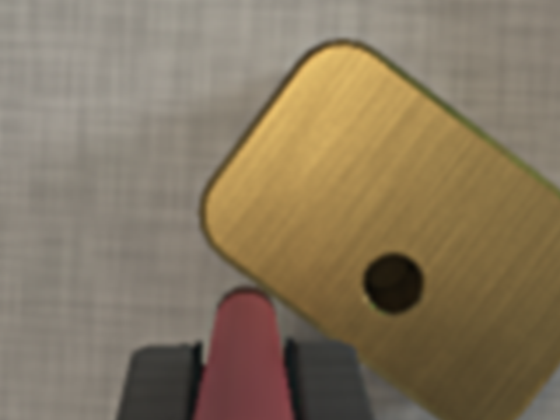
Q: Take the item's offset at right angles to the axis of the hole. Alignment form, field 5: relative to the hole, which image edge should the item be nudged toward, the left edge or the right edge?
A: Right edge
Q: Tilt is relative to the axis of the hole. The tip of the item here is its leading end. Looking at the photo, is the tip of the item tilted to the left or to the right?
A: To the left.
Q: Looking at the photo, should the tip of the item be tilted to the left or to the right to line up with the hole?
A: To the right.
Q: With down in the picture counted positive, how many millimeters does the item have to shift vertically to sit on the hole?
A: -3.3 mm
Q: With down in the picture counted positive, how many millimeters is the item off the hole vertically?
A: 3.3 mm
